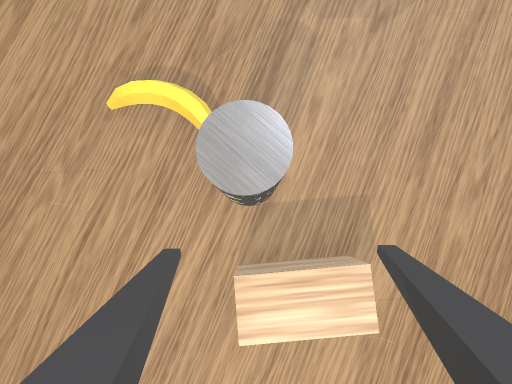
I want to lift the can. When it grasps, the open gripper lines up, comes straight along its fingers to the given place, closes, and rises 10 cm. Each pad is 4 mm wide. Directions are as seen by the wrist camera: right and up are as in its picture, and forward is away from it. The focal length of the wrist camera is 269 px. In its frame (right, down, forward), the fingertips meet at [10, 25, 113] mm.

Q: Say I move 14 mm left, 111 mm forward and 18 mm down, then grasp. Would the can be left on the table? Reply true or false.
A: true

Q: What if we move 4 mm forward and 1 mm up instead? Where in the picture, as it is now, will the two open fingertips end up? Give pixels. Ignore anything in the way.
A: [183, 248] and [373, 245]

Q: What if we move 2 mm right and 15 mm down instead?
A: [185, 288] and [382, 284]

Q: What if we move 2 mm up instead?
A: [180, 246] and [377, 243]

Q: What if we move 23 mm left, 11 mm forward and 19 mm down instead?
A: [138, 286] and [317, 283]
